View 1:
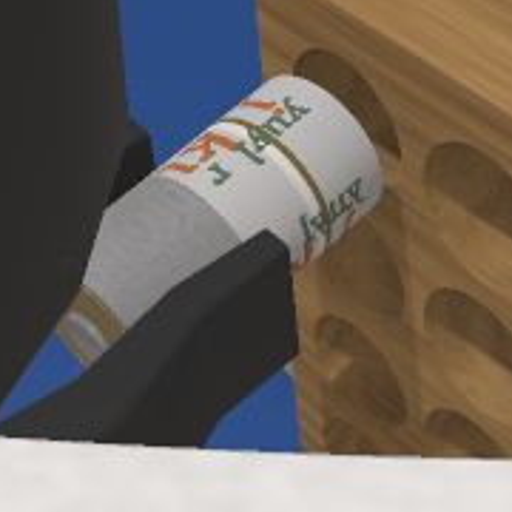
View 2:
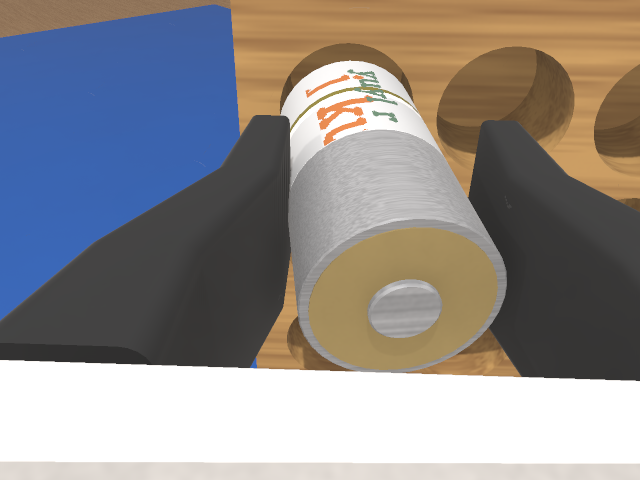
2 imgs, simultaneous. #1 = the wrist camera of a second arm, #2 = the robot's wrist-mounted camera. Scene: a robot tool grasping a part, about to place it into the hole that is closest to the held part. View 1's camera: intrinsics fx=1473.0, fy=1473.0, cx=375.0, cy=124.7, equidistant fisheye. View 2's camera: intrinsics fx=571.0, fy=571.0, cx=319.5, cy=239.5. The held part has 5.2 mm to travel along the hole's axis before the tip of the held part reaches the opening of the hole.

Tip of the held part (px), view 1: (321, 143)
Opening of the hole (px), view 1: (345, 123)
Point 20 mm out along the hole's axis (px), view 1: (247, 181)
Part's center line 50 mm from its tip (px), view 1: (92, 336)
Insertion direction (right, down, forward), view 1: [0.74, -0.45, 0.50]
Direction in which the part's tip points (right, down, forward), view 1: [0.64, -0.55, 0.54]
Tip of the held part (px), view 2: (346, 126)
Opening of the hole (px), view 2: (346, 111)
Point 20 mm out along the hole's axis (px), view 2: (346, 154)
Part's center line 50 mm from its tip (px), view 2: (403, 306)
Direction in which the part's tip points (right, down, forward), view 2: [-0.10, -0.60, 0.80]
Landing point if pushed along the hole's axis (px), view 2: (346, 116)
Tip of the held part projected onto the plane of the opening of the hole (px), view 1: (345, 128)
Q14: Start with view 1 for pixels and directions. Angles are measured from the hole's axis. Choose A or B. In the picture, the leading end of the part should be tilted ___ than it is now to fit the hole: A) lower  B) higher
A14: A
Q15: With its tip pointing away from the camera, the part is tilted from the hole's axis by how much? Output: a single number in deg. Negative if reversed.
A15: 3
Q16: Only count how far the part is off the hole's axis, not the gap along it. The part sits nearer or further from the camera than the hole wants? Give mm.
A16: Further, 1 mm.
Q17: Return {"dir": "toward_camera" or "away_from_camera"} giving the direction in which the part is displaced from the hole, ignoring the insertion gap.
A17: {"dir": "away_from_camera"}
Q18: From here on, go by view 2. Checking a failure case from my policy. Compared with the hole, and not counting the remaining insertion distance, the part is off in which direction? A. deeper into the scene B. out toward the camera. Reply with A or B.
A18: A
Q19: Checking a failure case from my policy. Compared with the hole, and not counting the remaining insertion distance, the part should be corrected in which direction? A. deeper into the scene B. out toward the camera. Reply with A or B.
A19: B
